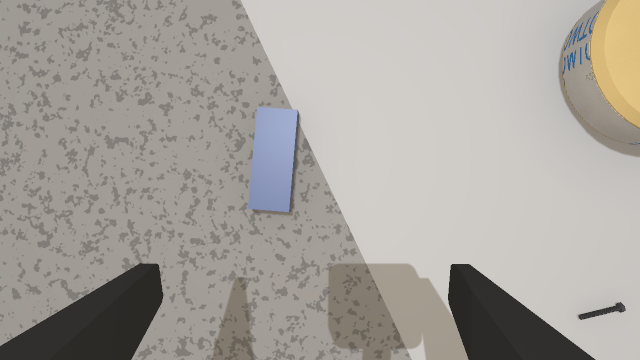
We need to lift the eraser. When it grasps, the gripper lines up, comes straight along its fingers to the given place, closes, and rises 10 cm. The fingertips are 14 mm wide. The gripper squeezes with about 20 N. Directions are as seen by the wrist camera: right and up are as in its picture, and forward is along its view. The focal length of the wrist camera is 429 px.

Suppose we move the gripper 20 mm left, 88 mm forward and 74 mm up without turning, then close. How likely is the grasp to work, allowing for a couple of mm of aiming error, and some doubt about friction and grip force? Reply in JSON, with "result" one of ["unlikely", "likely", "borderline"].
{"result": "unlikely"}

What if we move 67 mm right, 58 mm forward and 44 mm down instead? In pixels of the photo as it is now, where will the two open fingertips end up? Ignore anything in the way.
(354, 347) and (559, 349)

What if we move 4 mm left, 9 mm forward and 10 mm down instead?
(158, 304) and (428, 306)
